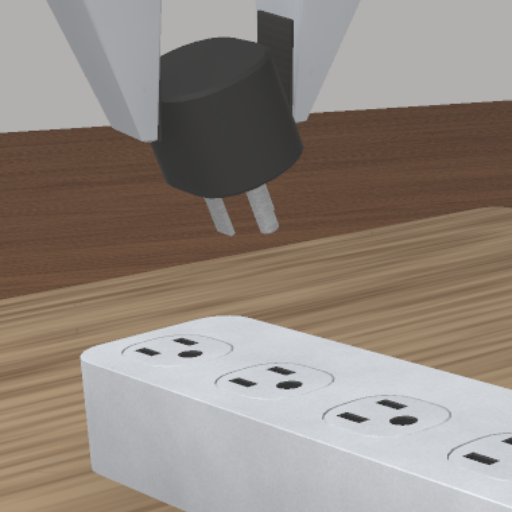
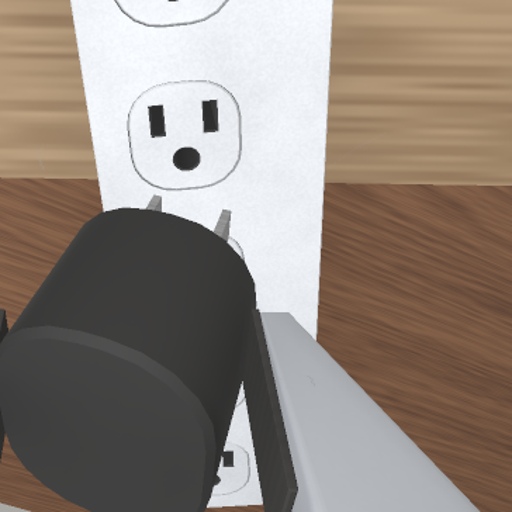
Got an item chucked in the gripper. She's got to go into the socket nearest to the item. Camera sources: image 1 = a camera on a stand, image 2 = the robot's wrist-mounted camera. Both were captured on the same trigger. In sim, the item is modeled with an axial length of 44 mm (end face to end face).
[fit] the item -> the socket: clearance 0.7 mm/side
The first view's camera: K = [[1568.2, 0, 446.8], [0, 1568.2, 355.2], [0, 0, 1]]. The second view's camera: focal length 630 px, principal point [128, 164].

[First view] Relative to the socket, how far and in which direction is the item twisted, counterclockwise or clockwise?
It's twisted 6° clockwise.

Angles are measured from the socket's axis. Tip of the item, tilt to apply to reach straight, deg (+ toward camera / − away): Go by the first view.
13°

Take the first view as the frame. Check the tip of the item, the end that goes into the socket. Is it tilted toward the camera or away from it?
Away from it

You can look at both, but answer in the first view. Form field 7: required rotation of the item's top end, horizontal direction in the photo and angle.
Right, 15°

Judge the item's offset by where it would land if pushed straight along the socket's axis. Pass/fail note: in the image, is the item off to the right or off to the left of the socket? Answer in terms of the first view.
Off to the left

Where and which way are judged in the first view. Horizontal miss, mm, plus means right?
-1.8 mm
